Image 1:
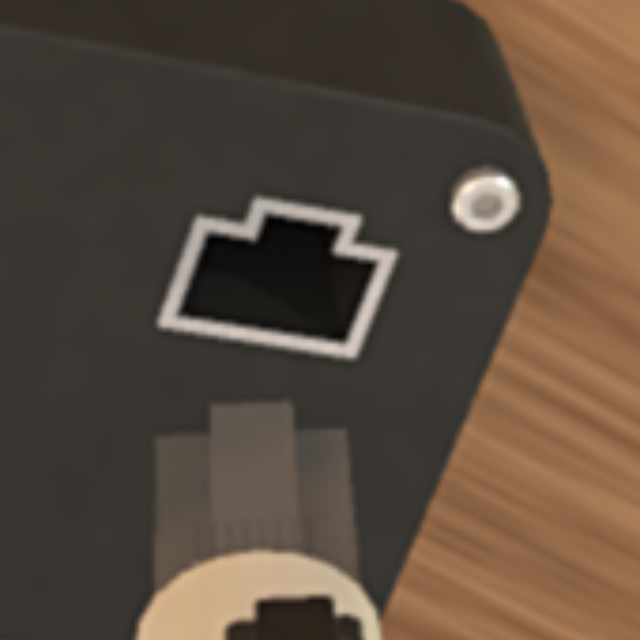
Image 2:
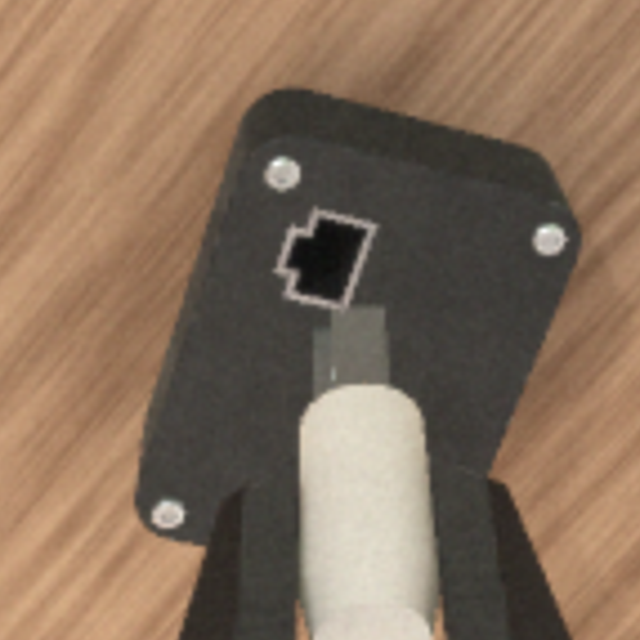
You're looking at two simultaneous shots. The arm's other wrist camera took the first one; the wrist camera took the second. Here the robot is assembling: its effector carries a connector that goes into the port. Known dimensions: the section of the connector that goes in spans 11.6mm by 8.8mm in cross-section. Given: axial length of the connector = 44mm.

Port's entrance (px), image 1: [277, 288]
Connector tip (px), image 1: [252, 472]
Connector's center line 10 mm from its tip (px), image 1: [256, 583]
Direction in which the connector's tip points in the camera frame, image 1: [-0.09, -0.42, 0.90]
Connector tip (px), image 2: [357, 342]
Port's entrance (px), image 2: [330, 260]
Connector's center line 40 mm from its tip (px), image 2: [370, 607]
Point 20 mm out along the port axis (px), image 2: [338, 345]
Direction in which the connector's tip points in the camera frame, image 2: [-0.09, -0.42, 0.90]
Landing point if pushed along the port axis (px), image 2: [350, 281]
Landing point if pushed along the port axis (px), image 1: [226, 326]

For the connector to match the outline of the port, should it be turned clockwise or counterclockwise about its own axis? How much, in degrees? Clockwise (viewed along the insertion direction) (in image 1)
Clockwise, 18 deg

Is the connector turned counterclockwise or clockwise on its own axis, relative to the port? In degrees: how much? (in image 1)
Counterclockwise, 18 deg

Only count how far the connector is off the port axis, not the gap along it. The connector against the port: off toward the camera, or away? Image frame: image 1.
away

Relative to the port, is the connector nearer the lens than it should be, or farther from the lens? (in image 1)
Farther

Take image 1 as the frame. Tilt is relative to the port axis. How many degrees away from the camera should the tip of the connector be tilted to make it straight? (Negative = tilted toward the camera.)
-3°

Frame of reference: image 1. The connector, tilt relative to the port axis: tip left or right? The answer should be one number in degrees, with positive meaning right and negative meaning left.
5

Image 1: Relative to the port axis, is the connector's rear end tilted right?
No

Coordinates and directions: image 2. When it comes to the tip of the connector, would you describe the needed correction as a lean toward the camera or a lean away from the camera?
Away

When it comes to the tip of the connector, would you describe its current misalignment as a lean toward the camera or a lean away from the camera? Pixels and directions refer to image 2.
Toward
